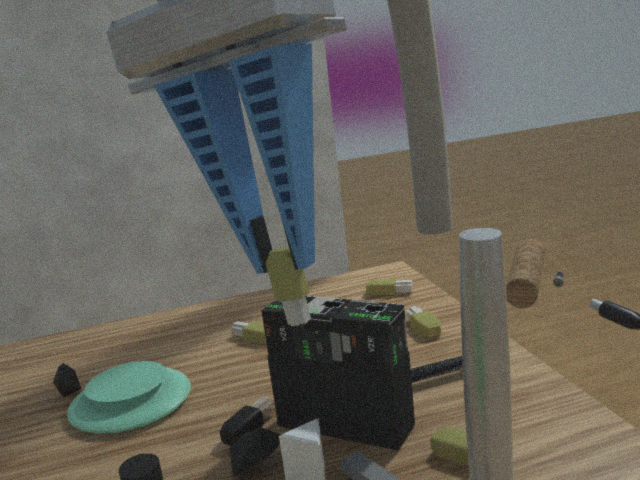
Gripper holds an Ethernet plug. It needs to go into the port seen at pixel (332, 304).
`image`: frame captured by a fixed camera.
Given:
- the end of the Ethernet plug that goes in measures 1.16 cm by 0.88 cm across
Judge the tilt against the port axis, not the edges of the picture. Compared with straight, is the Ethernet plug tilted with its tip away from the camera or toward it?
It's tilted with its tip toward the camera.
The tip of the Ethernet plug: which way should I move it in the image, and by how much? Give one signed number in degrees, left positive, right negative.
7°
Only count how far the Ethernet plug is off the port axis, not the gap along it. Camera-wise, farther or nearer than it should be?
Nearer
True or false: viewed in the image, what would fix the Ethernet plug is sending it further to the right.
True
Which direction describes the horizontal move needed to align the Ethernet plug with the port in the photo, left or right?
Right
